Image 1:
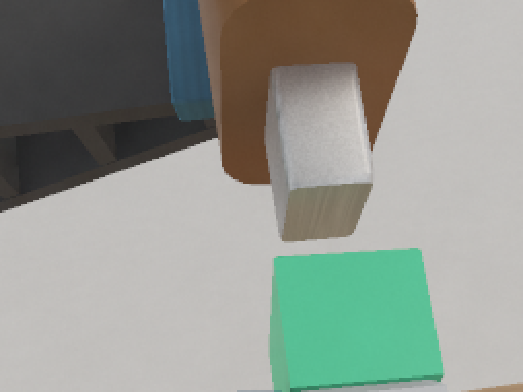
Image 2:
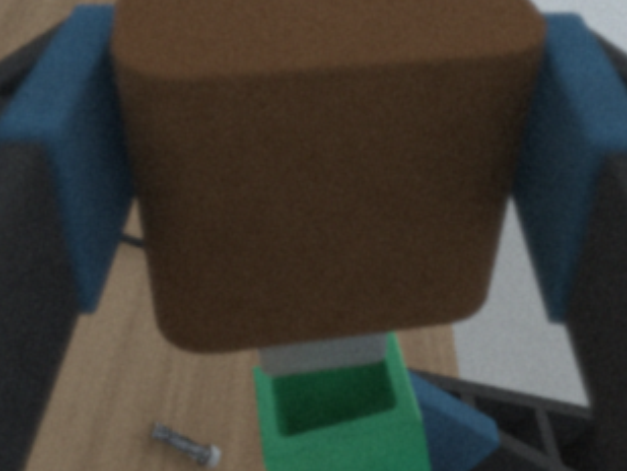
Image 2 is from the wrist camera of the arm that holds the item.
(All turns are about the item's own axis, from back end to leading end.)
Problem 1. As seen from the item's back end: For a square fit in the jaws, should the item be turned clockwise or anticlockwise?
Clockwise
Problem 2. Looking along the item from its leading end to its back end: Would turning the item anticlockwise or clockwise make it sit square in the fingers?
Anticlockwise
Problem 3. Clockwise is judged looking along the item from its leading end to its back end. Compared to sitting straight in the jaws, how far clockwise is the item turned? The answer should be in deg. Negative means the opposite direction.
11
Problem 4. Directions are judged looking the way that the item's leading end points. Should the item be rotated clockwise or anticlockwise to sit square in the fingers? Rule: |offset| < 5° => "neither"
Clockwise
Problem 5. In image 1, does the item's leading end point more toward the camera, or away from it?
Toward
